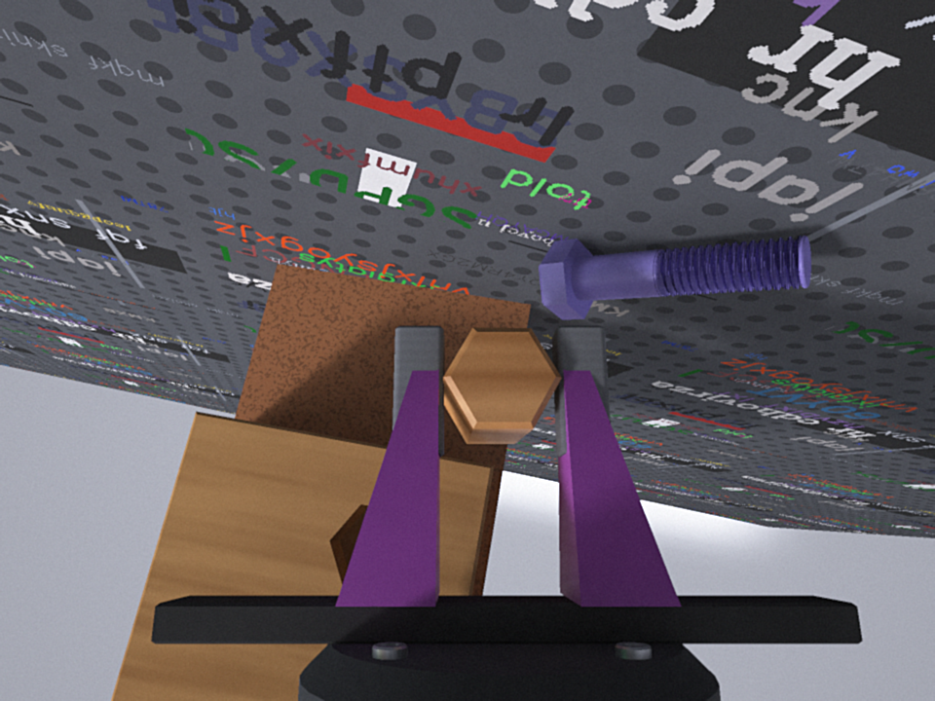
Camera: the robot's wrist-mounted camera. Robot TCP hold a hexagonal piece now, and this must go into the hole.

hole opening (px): [374, 549]
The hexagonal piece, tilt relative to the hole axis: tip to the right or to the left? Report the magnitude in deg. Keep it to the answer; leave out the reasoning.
left, 4 deg
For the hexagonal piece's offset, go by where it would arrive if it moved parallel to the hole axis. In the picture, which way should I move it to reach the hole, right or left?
left
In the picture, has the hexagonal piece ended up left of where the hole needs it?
No
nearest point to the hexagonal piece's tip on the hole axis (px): [366, 550]
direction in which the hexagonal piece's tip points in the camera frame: [-0.03, 0.23, 0.97]
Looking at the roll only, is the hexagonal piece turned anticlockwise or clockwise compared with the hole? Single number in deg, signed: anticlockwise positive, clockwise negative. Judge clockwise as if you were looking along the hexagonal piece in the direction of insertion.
10
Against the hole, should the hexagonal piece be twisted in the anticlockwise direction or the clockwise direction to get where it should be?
clockwise
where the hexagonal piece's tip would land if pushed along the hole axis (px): [489, 411]
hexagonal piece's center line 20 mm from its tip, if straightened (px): [491, 382]
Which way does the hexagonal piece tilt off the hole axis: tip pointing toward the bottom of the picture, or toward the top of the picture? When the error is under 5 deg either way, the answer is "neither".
neither
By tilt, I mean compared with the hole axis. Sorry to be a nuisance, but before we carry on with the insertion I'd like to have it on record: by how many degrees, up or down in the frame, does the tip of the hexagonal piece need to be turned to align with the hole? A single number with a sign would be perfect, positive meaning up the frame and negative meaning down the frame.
-2°
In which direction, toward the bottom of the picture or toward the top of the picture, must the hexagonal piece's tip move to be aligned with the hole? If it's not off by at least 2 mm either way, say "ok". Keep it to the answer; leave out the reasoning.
down
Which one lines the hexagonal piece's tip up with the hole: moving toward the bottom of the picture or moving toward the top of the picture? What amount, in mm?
down, 30.6 mm
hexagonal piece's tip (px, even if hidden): [489, 403]
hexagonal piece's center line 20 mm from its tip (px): [497, 387]
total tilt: 4 deg
